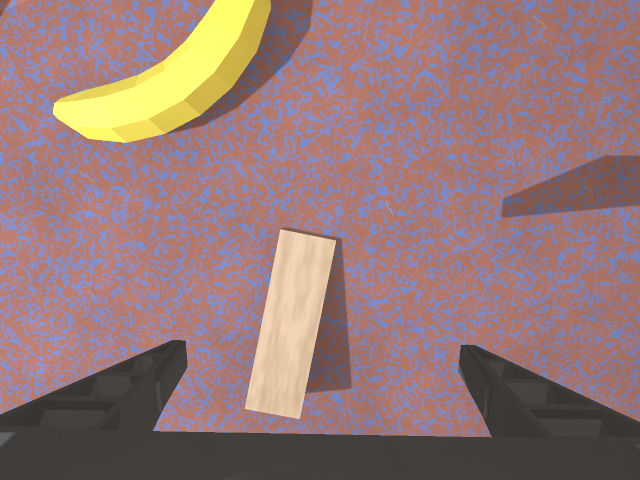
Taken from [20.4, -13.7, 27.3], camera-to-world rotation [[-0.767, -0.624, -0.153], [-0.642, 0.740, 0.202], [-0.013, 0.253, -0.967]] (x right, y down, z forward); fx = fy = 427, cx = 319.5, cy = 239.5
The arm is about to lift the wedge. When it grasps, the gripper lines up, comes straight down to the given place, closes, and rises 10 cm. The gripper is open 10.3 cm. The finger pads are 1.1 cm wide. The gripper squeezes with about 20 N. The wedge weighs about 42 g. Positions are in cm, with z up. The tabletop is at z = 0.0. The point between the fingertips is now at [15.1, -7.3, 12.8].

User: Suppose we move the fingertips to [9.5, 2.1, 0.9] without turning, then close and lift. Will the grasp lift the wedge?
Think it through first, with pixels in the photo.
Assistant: Open fingertips: [226, 404] and [371, 407]
Their height above the table: 0.9 cm
Way in: clear.
The fingers overlap it by 1.9 cm from their tips.
They meet a corner or a slope.
That's too steep for friction to hold.
Answer: No

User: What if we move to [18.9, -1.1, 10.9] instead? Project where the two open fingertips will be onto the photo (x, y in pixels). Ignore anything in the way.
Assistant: [47, 377] and [282, 381]

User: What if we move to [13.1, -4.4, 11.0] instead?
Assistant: [197, 403] and [432, 407]

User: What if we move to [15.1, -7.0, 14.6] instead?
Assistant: [165, 385] and [469, 391]
